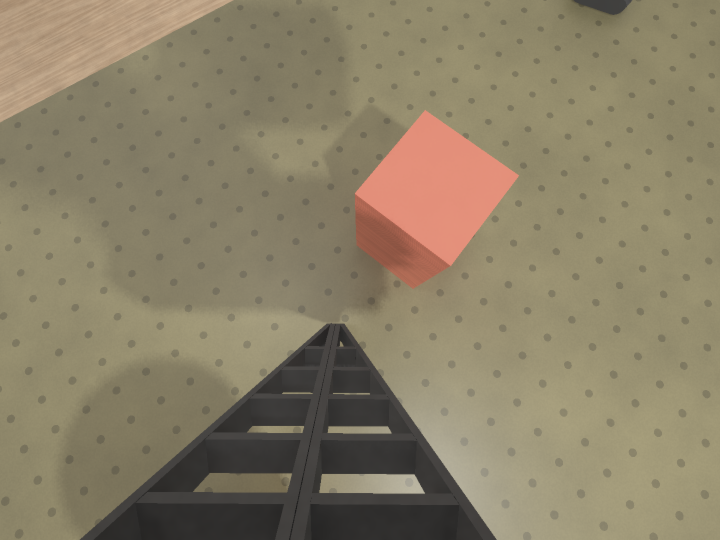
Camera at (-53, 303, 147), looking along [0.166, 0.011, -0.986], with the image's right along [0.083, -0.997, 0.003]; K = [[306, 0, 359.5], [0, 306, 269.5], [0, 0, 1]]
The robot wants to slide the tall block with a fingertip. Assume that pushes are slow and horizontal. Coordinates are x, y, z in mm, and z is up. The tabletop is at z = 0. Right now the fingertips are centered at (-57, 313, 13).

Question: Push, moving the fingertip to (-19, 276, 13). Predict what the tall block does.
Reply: It slides, and turns counterclockwise by about 30° (seen from above).

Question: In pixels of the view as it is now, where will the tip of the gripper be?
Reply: (424, 252)
